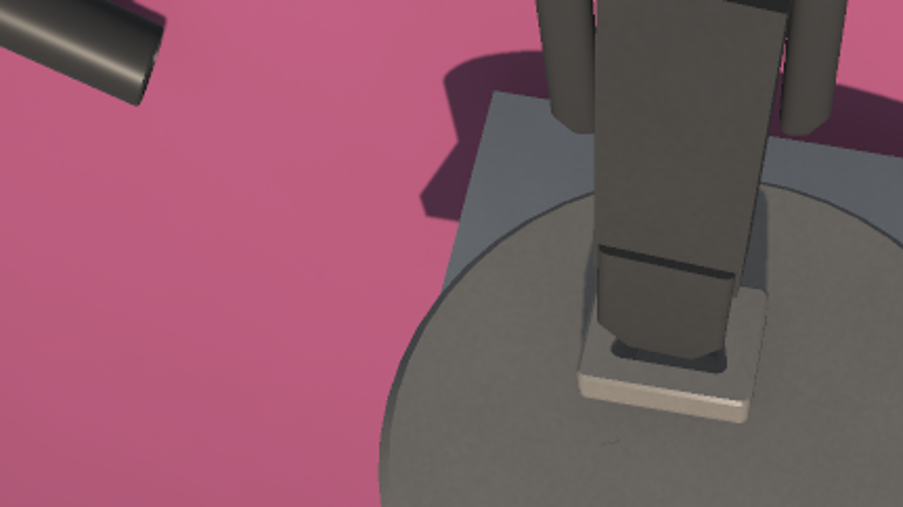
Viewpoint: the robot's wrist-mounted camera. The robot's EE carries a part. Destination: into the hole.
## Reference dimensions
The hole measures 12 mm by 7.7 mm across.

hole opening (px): (673, 331)
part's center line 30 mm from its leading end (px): (688, 79)
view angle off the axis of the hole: 29°
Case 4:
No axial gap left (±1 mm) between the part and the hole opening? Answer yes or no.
no
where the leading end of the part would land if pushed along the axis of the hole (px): (664, 382)
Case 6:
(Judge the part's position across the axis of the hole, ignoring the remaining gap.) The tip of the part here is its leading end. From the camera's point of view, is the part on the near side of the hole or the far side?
The near side.
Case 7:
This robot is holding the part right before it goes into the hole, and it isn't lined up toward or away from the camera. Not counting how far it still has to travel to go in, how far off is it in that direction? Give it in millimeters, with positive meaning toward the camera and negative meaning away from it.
+5.7 mm
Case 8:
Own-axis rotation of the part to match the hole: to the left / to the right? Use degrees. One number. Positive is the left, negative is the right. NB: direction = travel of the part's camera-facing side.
-2
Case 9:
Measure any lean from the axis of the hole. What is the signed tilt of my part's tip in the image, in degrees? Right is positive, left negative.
-3°
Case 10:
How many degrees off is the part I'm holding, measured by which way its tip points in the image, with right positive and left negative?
-3°
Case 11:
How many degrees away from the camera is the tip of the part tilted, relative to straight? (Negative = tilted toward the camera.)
-8°
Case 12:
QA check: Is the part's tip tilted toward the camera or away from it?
The tip is tilted 8° toward the camera.
